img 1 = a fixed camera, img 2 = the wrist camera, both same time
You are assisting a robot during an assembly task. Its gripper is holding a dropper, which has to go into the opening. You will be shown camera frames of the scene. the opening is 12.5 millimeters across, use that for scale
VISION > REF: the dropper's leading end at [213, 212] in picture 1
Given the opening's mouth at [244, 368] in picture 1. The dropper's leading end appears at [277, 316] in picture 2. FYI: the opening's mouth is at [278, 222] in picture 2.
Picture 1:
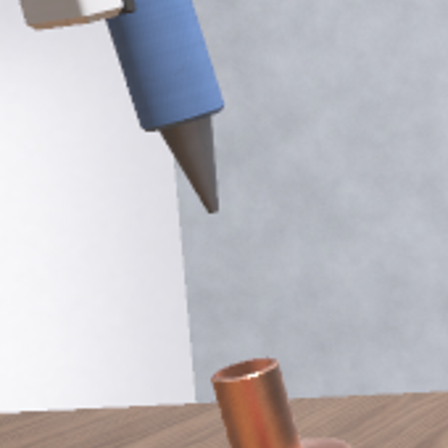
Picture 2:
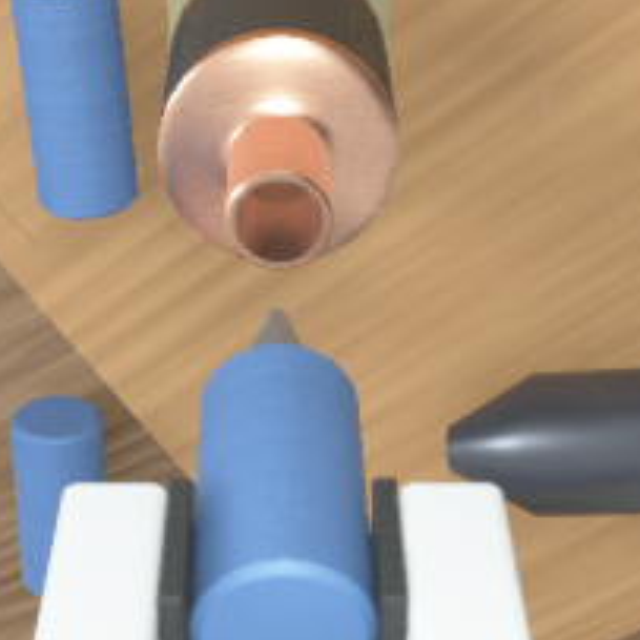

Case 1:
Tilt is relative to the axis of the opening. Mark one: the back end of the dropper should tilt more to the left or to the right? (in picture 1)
right

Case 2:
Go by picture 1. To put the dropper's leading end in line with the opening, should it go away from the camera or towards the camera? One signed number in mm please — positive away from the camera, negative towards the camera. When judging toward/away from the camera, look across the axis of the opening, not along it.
+3

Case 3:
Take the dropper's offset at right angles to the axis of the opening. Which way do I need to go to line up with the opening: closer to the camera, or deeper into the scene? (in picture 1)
Deeper into the scene.

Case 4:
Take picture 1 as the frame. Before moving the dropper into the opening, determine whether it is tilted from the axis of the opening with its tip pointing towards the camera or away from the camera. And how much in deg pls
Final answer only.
2.0° towards

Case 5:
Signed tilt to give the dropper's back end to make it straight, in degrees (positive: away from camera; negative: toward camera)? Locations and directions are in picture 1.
-2.0°
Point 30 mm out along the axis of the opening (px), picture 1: [207, 236]
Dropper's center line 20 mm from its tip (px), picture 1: [184, 119]
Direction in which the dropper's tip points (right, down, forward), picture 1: [0.26, 0.92, 0.30]
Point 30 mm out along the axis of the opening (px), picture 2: [279, 324]
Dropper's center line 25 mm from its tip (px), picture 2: [279, 433]
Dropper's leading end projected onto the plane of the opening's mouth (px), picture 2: [276, 196]
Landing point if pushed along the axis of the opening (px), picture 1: [257, 368]
